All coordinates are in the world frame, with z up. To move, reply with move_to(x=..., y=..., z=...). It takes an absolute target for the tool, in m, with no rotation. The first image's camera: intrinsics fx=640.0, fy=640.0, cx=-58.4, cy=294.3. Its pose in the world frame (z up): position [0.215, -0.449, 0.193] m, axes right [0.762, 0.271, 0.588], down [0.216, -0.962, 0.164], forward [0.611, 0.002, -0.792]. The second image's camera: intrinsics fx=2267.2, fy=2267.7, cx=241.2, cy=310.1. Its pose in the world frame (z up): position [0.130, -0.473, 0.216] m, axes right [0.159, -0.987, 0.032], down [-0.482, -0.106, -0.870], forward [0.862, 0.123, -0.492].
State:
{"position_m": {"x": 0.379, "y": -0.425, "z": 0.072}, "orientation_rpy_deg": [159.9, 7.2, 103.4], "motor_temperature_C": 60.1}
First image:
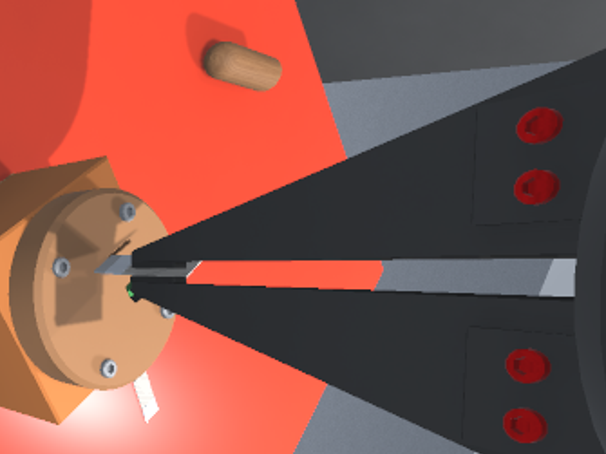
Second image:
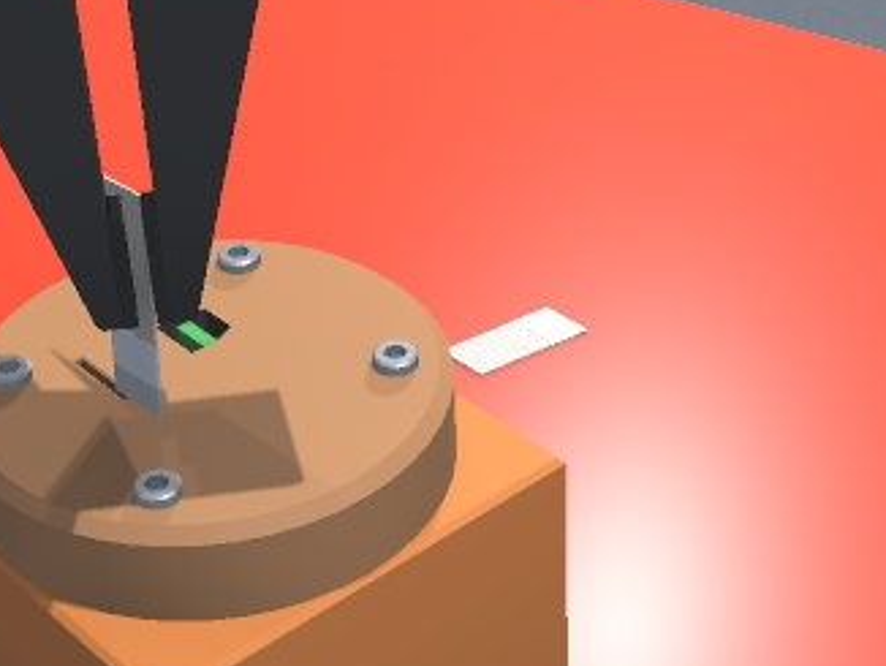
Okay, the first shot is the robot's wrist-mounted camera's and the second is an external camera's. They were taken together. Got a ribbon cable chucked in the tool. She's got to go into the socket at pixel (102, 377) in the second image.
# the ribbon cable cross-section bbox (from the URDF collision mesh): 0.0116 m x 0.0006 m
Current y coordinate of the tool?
-0.425 m
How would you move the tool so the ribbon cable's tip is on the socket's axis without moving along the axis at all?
move_to(x=0.388, y=-0.418, z=0.072)
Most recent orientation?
[159.9, 7.2, 103.4]
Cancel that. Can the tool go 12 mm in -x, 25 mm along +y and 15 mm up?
move_to(x=0.367, y=-0.400, z=0.087)
